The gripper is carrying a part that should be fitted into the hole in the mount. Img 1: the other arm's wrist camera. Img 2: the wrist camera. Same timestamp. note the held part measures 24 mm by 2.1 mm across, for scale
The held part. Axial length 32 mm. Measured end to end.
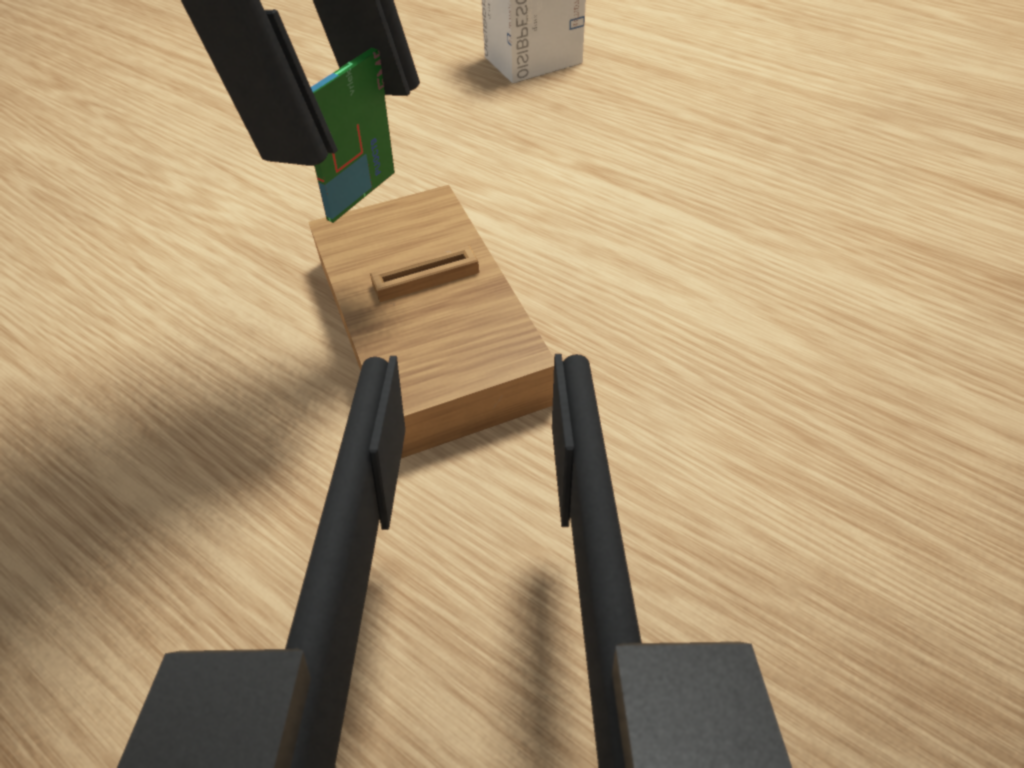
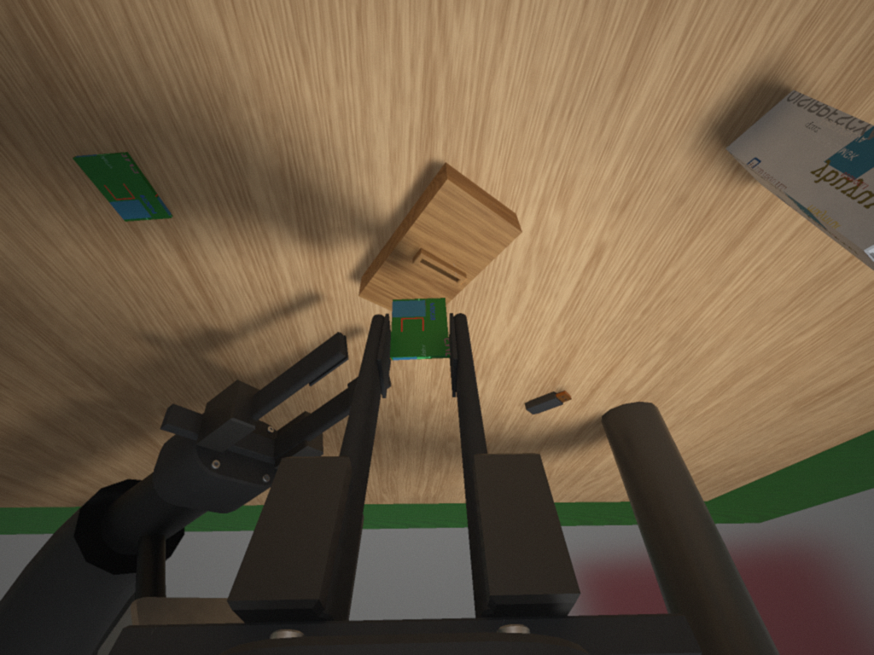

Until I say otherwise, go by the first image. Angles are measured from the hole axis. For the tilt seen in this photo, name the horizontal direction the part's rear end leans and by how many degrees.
Right, 2.3°
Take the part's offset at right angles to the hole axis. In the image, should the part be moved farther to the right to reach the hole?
Yes
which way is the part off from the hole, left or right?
left
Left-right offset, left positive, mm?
12.5 mm
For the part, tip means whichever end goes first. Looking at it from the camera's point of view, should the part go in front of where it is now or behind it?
behind
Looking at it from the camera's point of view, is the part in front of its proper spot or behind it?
front
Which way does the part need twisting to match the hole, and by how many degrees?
Clockwise, 36.0°
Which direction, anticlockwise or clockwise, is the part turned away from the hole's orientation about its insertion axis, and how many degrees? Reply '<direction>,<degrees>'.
anticlockwise,36.0
